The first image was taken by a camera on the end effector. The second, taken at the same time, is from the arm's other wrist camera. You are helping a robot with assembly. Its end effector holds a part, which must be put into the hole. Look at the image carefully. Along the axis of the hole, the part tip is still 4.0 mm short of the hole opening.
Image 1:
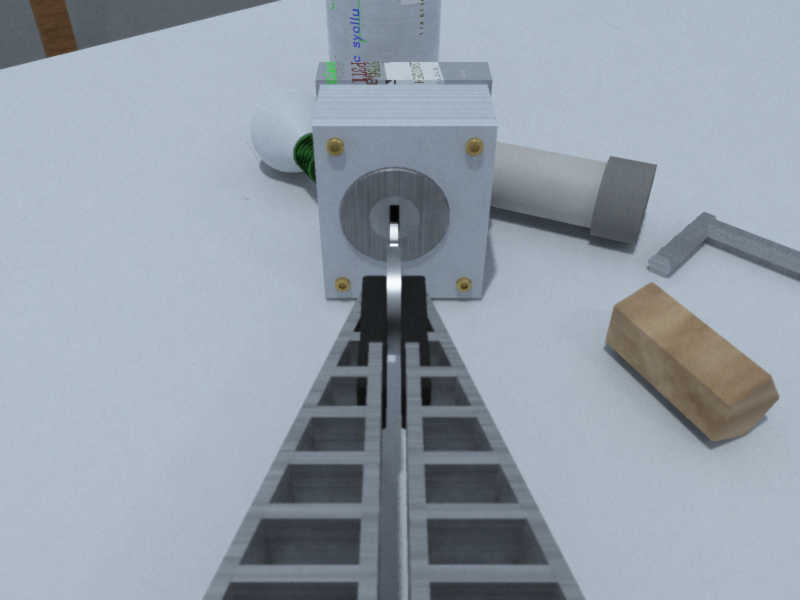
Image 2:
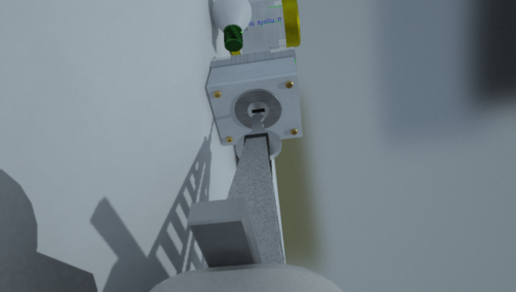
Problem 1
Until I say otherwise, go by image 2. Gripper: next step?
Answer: It's lined up and straight, so guide it straight in.
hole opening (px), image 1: (394, 218)
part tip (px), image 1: (393, 226)
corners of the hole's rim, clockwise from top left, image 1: (389, 204), (399, 204), (399, 231), (389, 231)
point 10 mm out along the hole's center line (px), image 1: (394, 239)
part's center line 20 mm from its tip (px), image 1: (393, 270)
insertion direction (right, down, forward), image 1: [0.00, -0.63, 0.78]
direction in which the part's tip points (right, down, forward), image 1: [0.00, -0.63, 0.78]
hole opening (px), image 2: (258, 110)
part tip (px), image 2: (258, 114)
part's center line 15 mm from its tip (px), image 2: (258, 128)
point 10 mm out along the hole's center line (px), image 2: (258, 119)
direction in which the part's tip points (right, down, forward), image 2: [0.00, -0.63, 0.78]
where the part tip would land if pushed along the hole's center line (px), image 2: (258, 110)
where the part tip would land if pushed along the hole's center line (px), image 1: (393, 218)
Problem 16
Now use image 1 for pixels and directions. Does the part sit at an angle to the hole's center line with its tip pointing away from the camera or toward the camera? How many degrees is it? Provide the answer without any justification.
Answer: 0 degrees
